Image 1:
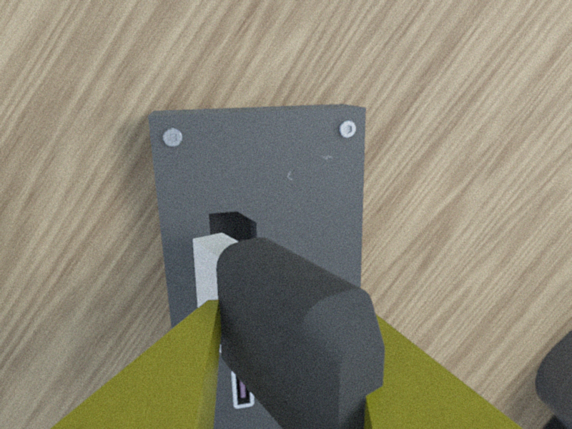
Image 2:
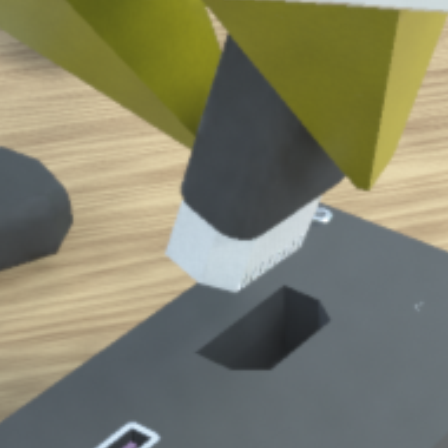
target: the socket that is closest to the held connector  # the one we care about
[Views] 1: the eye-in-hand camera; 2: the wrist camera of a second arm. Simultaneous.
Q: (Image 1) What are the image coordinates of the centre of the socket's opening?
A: [234, 253]
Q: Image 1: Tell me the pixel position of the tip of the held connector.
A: [219, 278]
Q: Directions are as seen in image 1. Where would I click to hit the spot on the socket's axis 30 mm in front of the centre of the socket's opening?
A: [248, 302]
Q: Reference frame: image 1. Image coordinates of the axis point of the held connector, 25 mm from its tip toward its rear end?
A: [271, 321]
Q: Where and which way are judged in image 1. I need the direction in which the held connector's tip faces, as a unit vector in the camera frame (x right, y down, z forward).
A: [-0.55, -0.23, 0.81]
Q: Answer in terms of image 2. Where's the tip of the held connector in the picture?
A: [240, 246]
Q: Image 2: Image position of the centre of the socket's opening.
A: [270, 331]
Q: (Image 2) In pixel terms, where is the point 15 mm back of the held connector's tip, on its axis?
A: [265, 182]
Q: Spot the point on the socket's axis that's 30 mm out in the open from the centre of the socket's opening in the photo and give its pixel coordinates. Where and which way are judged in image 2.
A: [266, 176]
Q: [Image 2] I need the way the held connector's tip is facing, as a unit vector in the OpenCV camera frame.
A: [-0.30, 0.58, 0.76]
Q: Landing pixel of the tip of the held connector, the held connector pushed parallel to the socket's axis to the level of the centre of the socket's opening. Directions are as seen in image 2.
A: [244, 321]
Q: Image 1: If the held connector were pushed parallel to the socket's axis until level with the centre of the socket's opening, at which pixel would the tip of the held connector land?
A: [215, 256]
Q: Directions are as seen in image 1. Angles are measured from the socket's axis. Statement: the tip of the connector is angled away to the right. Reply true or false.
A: false
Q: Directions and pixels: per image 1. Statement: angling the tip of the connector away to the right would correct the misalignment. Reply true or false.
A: true
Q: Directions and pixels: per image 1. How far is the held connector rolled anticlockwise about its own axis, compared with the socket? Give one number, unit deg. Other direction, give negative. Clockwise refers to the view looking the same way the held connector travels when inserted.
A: -1
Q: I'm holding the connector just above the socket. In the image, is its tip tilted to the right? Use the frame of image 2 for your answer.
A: No
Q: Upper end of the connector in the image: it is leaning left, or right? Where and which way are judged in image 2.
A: right
